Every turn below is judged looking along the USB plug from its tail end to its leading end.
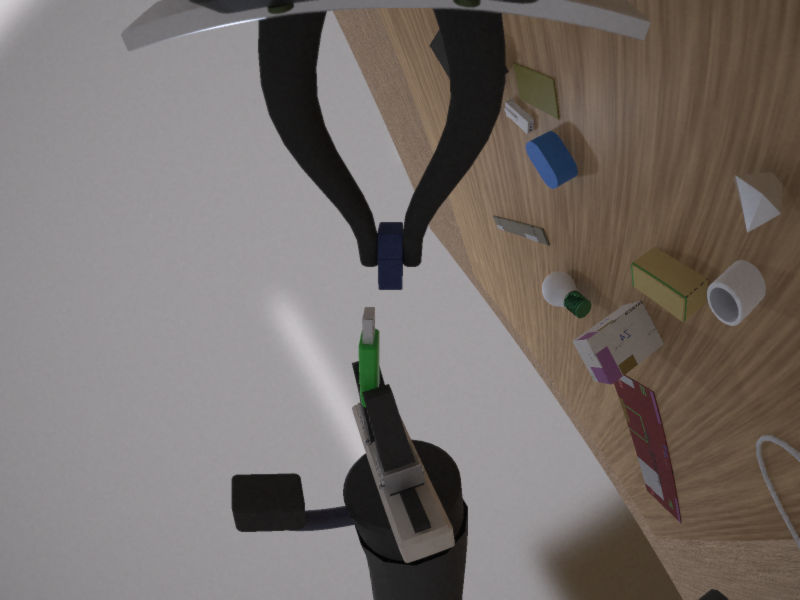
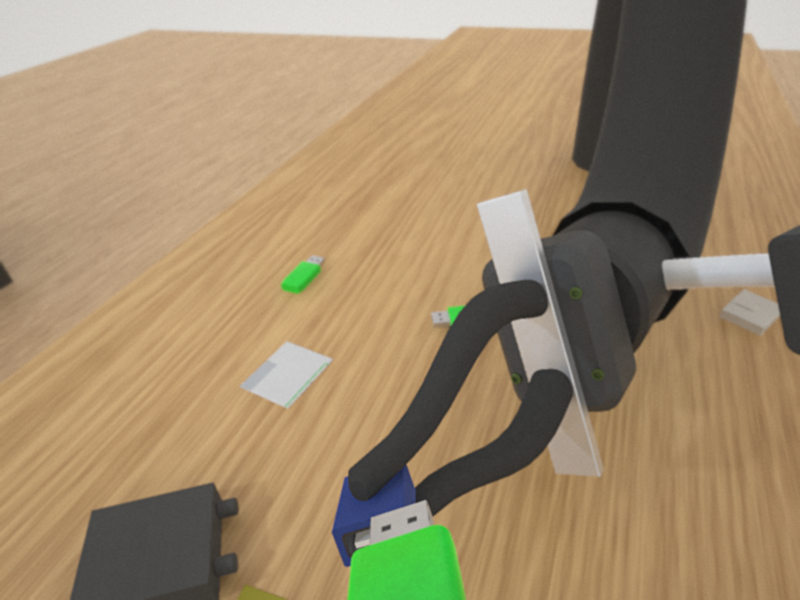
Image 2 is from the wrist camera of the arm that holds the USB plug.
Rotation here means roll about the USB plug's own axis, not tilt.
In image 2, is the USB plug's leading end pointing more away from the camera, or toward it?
Away
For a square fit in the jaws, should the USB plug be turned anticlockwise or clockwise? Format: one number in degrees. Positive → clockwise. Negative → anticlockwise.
18
